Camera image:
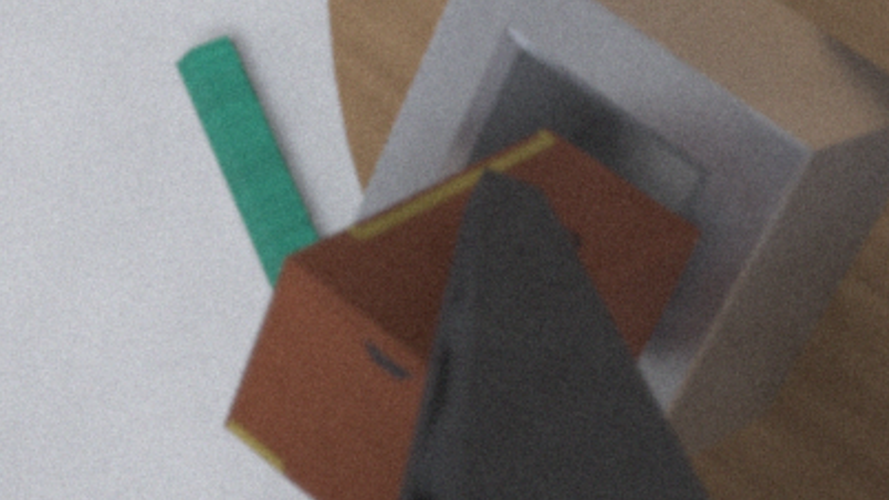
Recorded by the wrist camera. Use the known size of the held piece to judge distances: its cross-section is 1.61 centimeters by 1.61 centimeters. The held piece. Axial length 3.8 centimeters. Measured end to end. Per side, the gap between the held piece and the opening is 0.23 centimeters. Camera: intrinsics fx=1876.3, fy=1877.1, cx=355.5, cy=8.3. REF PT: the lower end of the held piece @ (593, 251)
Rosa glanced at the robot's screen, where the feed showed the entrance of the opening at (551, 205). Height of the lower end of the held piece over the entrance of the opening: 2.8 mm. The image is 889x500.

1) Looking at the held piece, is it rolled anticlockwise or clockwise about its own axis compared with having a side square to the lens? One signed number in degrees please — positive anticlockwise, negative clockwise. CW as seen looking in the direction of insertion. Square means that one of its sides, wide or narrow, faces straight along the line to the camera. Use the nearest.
28
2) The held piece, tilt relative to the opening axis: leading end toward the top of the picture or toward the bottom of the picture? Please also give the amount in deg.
Up, 7°
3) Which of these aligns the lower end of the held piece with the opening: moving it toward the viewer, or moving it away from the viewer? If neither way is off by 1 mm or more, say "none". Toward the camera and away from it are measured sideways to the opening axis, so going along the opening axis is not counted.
Away
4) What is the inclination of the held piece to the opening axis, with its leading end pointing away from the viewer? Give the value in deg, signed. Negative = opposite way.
0
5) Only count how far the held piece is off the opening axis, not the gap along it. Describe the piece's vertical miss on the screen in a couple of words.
Too far down
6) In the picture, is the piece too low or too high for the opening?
It's too low in the picture.
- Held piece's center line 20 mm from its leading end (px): (468, 327)
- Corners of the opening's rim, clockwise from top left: (511, 47), (691, 176), (592, 366), (426, 232)
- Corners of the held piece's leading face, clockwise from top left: (556, 138), (694, 231), (629, 363), (498, 269)
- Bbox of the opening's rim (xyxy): [426, 47, 691, 366]
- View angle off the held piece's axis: 35°
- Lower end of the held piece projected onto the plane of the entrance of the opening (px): (610, 244)
